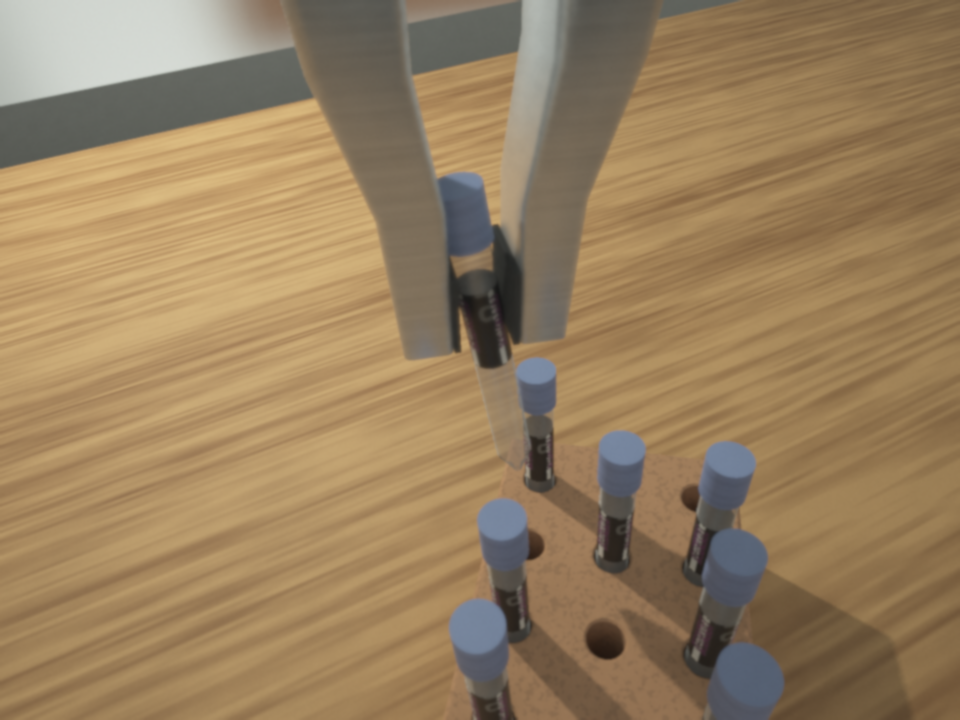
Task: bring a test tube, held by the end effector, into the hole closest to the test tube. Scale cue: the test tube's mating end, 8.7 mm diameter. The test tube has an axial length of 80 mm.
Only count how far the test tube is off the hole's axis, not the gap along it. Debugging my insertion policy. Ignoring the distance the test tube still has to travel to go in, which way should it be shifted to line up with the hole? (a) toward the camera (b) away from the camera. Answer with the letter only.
a

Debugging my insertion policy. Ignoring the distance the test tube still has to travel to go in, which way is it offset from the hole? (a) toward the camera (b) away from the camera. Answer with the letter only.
b

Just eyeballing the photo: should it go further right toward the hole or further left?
It should go further right.

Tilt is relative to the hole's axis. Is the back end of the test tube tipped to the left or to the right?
left
